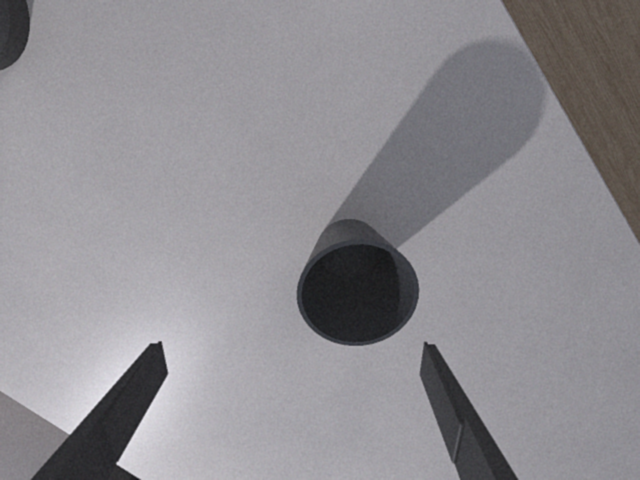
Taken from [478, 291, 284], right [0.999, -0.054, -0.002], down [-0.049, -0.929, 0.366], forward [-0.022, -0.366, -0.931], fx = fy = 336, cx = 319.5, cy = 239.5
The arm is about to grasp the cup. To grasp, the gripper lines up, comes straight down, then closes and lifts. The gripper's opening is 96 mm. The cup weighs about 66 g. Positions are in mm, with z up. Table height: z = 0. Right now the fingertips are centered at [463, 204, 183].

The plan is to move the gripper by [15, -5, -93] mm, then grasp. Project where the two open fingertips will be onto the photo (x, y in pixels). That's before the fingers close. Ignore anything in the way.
[253, 262] and [403, 262]

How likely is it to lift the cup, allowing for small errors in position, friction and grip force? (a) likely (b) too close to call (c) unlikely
c

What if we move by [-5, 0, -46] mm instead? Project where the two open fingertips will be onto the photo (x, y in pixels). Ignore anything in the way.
[194, 294] and [385, 295]

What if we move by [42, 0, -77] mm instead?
[292, 263] and [456, 263]

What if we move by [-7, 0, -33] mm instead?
[181, 309] and [386, 309]

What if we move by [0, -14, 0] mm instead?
[173, 386] and [419, 387]

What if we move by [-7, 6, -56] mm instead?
[195, 275] and [378, 276]

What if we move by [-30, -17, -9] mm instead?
[115, 377] and [342, 378]

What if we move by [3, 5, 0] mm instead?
[170, 346] and [430, 346]

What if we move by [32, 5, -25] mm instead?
[260, 305] and [480, 306]
